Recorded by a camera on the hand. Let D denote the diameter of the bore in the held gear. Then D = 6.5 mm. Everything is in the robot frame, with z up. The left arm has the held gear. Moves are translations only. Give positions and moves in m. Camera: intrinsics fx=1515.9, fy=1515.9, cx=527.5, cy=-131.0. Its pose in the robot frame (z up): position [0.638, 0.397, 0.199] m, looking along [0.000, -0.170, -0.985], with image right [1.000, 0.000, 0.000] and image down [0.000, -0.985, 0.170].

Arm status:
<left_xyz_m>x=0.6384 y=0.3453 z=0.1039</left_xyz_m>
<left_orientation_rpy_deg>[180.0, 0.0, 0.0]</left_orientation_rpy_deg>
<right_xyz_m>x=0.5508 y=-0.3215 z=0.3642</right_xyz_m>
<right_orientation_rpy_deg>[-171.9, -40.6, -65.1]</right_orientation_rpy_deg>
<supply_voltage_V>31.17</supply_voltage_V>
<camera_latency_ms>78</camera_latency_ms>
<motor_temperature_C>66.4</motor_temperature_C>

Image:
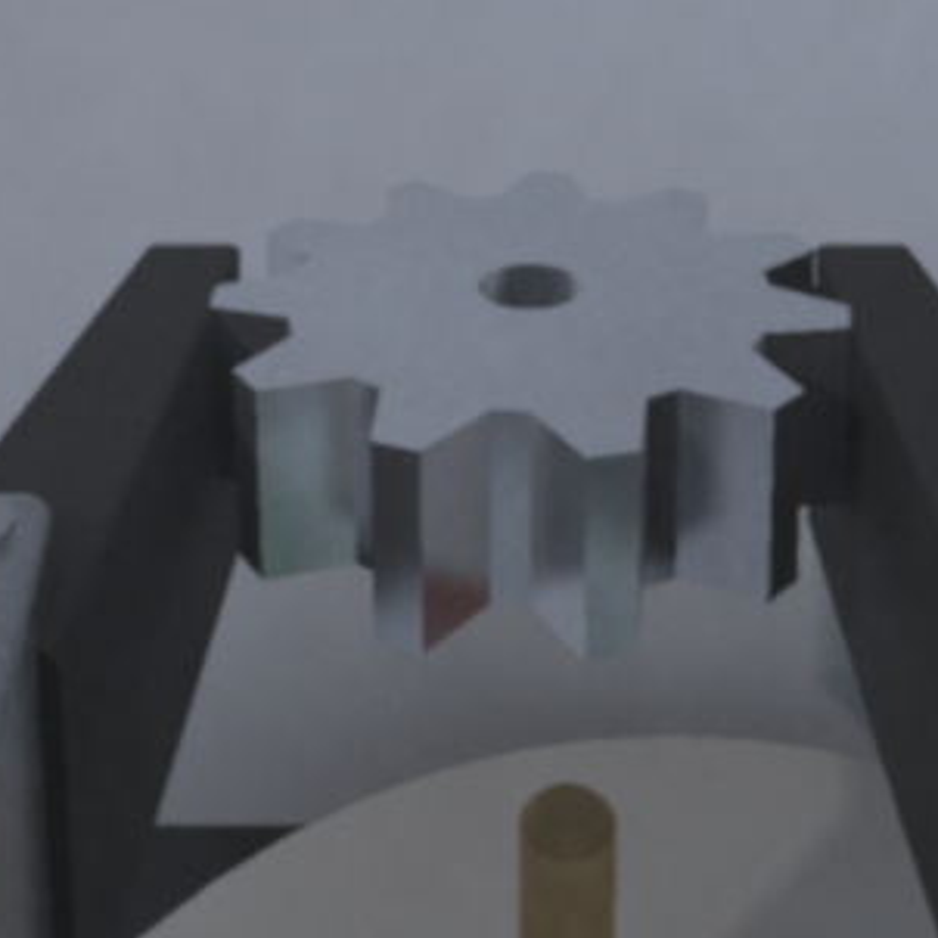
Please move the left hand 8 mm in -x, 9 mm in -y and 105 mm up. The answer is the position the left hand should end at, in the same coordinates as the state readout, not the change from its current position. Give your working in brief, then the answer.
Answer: Now at x=0.6384 y=0.3453 z=0.1039
Move by x=-0.0080 y=-0.0090 z=0.1050
x: 0.6384 - 0.0080 = 0.6304
y: 0.3453 - 0.0090 = 0.3363
z: 0.1039 + 0.1050 = 0.2089
Answer: x=0.6304 y=0.3363 z=0.2089

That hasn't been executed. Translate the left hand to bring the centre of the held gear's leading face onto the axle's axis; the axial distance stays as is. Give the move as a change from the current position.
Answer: x=0.0022 y=0.0000 z=0.0098
